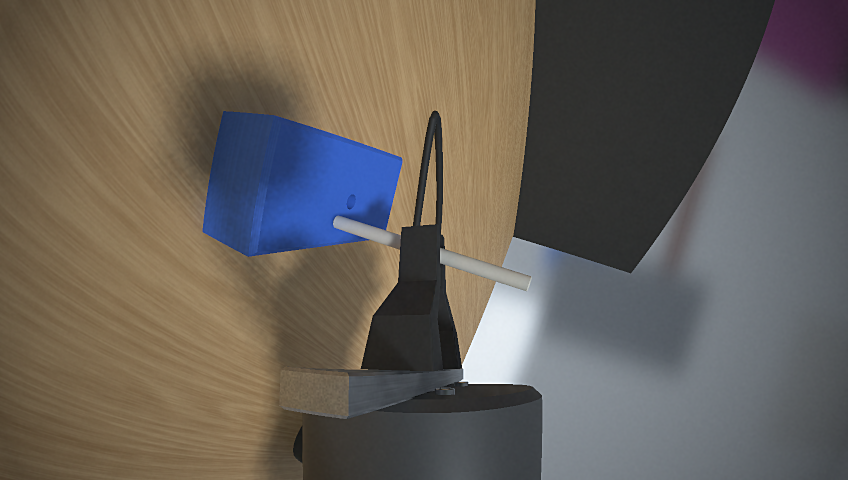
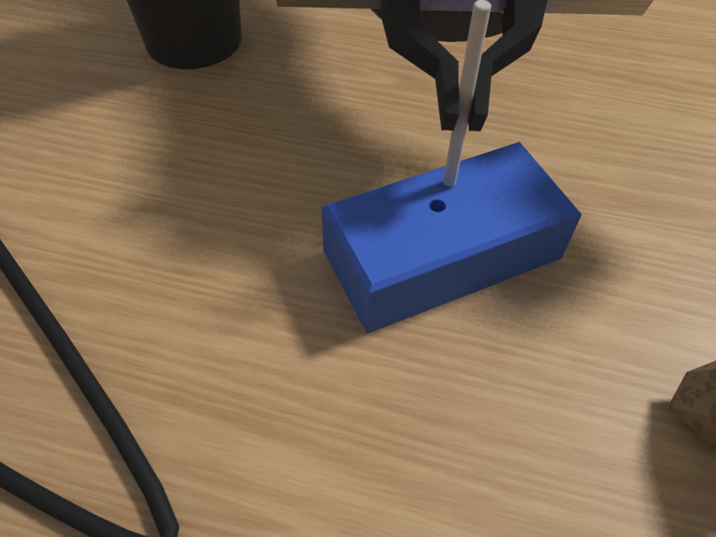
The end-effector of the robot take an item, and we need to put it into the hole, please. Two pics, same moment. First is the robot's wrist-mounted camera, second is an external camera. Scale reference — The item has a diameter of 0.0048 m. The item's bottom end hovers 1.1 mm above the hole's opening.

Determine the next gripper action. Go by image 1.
Shift the item 8.8 mm up in the image and 7.5 mm farther from the camera. Then push it straight in.
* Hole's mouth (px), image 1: [351, 201]
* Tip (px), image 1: [336, 221]
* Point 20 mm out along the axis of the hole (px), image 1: [395, 214]
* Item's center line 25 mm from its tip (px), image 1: [395, 240]
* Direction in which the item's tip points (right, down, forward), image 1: [-0.90, -0.28, 0.33]
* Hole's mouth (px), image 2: [437, 205]
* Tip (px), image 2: [449, 182]
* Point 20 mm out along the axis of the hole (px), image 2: [444, 165]
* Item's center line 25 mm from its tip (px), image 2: [459, 130]
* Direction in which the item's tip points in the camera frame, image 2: [-0.01, 0.59, 0.81]
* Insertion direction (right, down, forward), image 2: [-0.01, 0.59, 0.81]
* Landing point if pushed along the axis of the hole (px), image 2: [449, 184]
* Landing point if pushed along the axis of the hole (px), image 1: [333, 220]
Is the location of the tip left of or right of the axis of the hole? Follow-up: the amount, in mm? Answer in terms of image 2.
2.7 mm right
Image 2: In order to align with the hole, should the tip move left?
Yes
